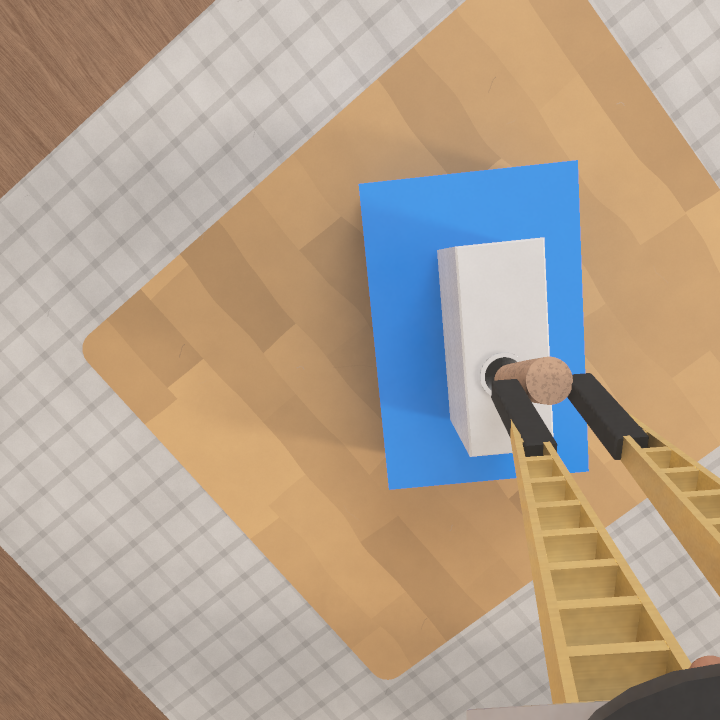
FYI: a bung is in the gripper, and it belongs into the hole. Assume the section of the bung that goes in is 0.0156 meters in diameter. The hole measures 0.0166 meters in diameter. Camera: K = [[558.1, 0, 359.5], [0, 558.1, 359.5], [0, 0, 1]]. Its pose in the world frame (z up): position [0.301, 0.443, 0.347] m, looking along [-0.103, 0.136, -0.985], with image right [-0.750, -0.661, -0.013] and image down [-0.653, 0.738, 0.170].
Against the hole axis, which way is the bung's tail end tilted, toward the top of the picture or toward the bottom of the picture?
Up
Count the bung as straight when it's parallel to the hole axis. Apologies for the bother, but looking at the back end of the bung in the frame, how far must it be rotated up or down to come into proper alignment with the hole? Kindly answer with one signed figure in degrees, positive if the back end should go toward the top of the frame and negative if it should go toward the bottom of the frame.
-12°
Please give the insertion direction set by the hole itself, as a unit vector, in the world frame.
[0.00, 0.00, -1.00]
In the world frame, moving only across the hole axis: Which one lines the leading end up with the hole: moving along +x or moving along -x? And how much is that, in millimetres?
-x, 0.2 mm
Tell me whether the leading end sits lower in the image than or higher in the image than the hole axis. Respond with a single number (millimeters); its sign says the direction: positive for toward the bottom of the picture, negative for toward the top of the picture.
-0.2
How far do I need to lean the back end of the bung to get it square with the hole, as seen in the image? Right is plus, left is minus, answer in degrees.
-5°
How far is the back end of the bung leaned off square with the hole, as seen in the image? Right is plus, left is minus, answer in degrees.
5°
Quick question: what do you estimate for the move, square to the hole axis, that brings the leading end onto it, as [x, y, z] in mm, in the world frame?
[-0.2, 0.2, 0.0]
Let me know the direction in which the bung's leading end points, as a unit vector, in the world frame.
[-0.07, 0.22, -0.97]
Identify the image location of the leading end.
(510, 381)
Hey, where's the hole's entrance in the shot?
(504, 376)
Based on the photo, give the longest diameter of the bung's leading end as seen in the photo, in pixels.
34 px
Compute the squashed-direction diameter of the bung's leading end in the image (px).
33 px
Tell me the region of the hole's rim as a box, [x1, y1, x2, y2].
[484, 357, 523, 394]
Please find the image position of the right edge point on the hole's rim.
(523, 376)
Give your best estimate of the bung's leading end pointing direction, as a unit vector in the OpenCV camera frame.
[-0.08, 0.04, 1.00]
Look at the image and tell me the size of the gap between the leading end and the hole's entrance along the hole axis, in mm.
11.3 mm
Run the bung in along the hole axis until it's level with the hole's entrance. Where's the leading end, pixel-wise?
(504, 375)
